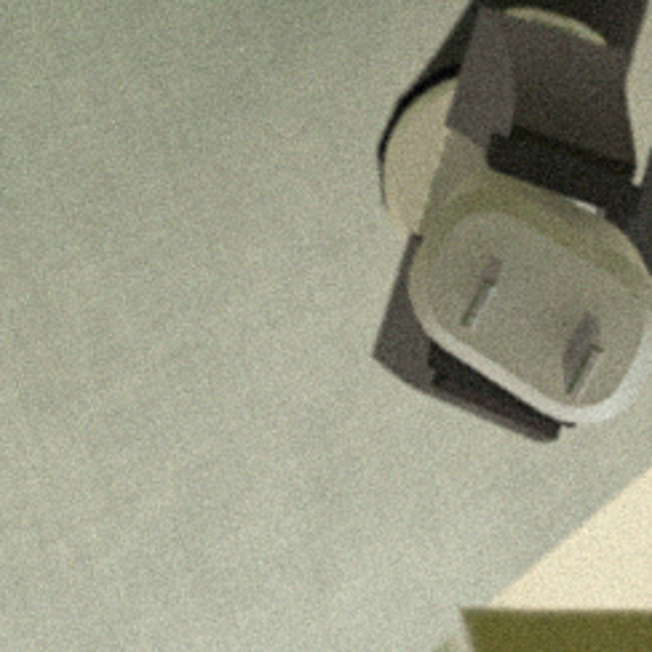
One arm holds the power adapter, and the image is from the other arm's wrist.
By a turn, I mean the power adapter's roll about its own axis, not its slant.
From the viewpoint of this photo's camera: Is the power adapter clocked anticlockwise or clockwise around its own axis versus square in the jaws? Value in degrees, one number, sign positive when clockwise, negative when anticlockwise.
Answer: 10
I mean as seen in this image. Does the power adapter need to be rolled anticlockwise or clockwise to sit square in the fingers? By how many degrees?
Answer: 10 deg anticlockwise
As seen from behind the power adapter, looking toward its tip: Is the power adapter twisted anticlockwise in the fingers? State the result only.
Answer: yes
